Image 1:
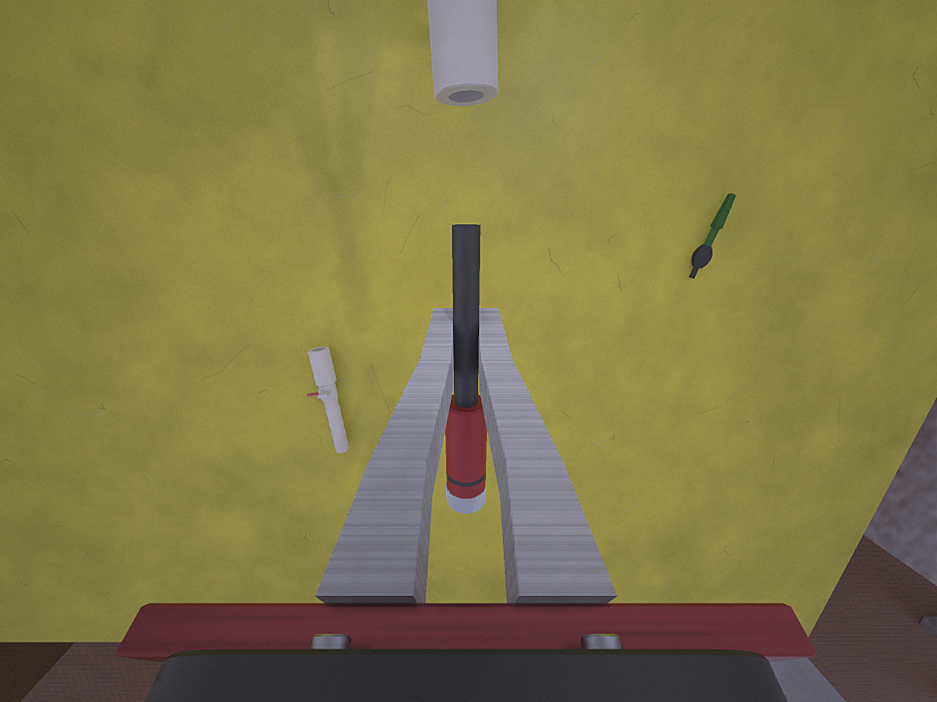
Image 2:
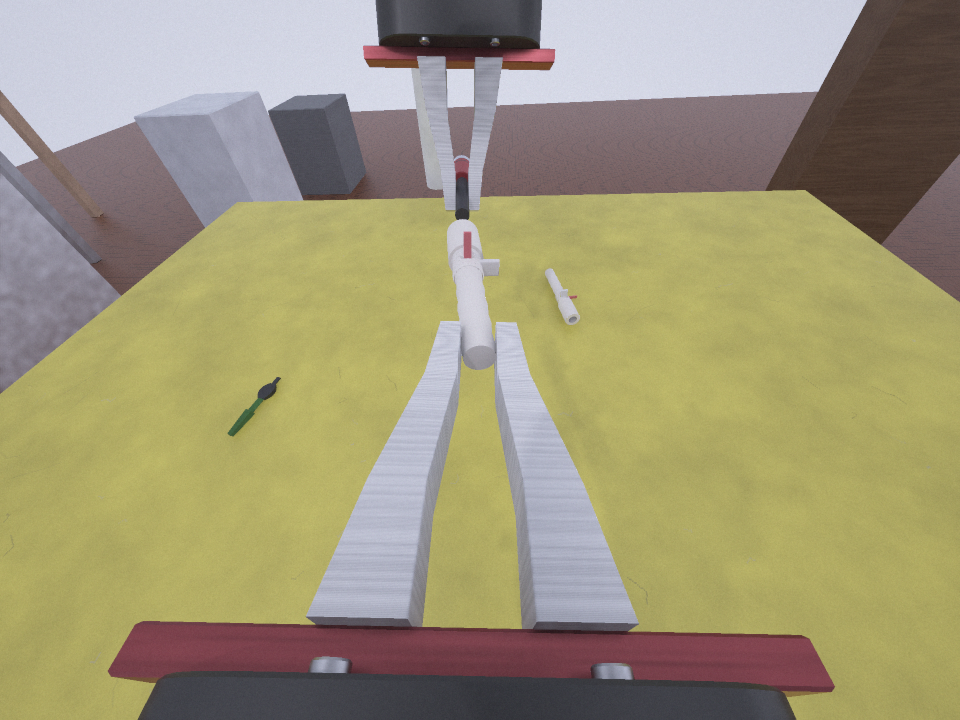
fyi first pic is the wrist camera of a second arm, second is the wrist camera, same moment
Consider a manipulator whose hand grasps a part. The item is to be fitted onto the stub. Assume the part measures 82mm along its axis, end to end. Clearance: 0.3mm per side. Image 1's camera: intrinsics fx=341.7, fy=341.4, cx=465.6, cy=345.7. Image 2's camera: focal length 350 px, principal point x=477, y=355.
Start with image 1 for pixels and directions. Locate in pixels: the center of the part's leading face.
x=466, y=96
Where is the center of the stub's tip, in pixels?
x=466, y=224
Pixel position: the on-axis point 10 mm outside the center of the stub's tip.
x=466, y=181
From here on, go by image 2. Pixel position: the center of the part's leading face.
x=462, y=234
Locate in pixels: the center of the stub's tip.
x=462, y=215
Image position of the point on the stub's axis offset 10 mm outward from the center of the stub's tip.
x=462, y=223
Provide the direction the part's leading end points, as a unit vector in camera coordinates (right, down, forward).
[-0.09, -0.68, 0.73]
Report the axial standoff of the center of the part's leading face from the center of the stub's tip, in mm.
26.9
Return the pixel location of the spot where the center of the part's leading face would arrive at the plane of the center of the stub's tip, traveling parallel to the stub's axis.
x=462, y=212
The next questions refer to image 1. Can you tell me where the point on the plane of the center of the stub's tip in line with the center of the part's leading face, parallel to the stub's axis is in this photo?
x=466, y=224
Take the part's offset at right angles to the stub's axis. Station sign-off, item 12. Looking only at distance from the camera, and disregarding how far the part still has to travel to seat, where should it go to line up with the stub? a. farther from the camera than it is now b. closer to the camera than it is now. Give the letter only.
a
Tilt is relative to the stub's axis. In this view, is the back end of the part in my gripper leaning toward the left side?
Yes
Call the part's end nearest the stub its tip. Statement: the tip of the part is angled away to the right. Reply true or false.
true
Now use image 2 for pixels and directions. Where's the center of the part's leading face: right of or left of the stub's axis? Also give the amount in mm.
0.0 mm
